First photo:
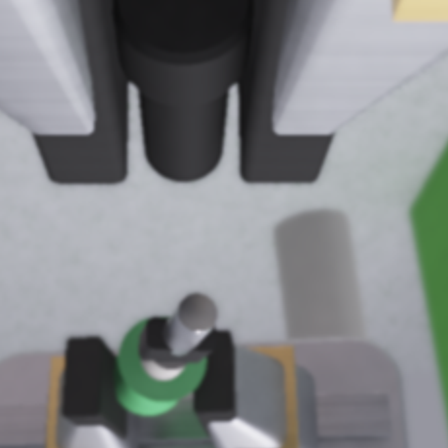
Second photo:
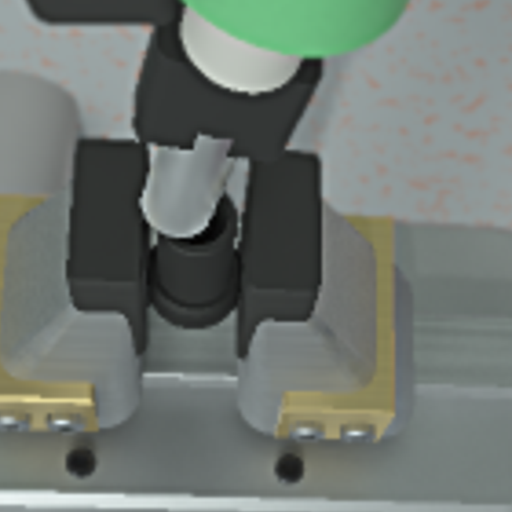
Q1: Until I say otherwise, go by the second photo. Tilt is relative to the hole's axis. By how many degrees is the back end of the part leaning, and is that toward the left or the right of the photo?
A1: 10.1°, toward the right.
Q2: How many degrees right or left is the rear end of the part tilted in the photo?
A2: 10.1° right.
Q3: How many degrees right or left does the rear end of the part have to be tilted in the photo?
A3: 10.1° left.
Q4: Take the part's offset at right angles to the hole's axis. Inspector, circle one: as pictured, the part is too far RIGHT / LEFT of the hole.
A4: Left
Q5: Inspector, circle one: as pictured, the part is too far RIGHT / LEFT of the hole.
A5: Left
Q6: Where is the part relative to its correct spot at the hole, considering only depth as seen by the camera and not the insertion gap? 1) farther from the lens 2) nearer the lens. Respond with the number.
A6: 2
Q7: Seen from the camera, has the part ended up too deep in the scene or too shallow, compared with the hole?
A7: Too shallow
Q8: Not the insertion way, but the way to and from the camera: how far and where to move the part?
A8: 11.9 mm farther from the camera
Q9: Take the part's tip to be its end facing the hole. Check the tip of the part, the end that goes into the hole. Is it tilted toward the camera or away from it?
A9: Toward the camera
